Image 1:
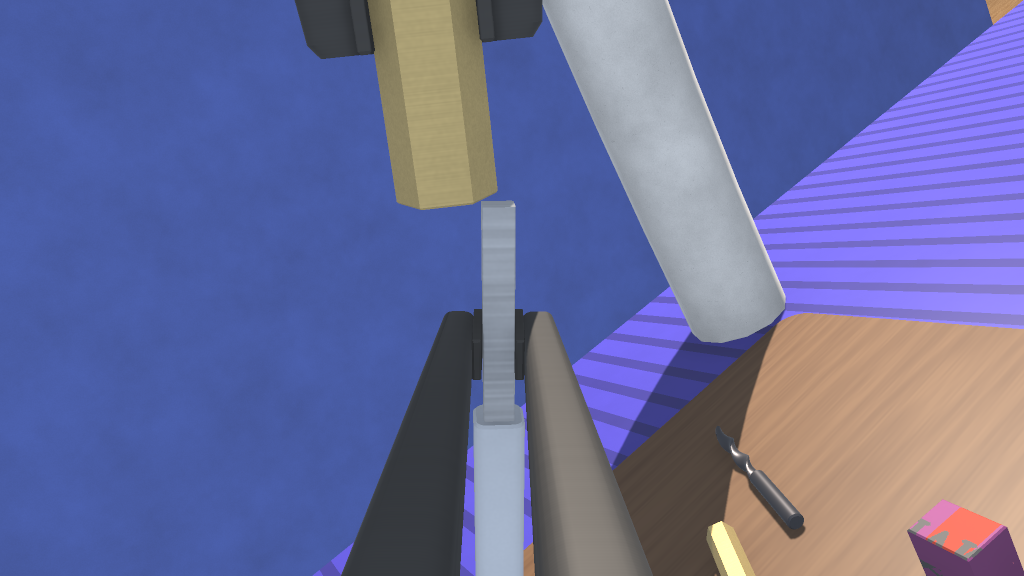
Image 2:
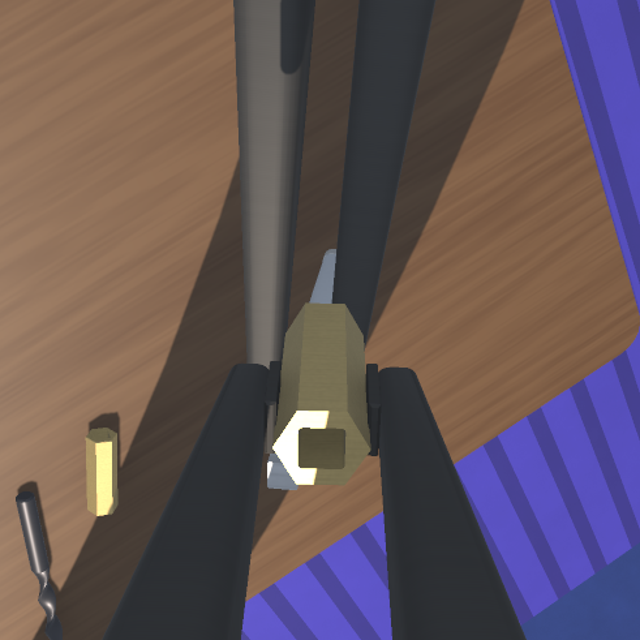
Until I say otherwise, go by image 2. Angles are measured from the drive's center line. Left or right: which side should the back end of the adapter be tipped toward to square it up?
Left
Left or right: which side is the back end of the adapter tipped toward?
Right
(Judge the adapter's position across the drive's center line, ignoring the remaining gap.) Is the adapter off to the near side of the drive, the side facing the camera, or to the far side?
near
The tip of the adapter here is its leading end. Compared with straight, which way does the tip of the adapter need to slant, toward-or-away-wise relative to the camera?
Toward the camera
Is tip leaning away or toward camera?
away
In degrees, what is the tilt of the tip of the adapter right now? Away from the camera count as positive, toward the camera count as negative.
+2°
